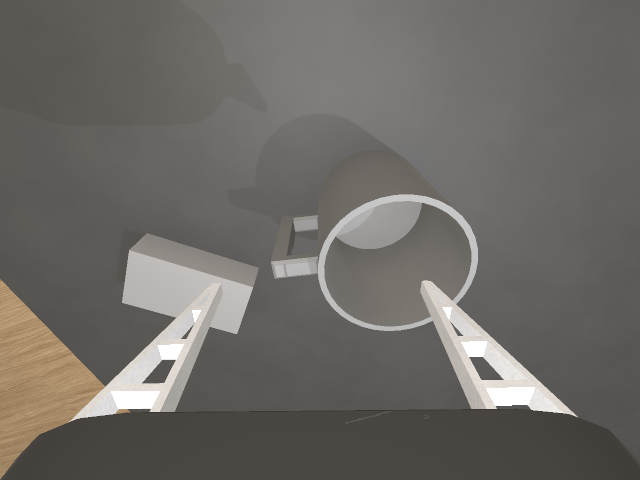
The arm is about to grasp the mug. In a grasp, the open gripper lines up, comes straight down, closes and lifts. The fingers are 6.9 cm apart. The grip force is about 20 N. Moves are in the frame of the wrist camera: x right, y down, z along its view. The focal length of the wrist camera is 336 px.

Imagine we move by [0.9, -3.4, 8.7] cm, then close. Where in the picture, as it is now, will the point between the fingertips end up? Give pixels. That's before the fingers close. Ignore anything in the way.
[335, 210]

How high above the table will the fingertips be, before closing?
6.9 cm

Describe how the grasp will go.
It's held firmly, and lifts cleanly.
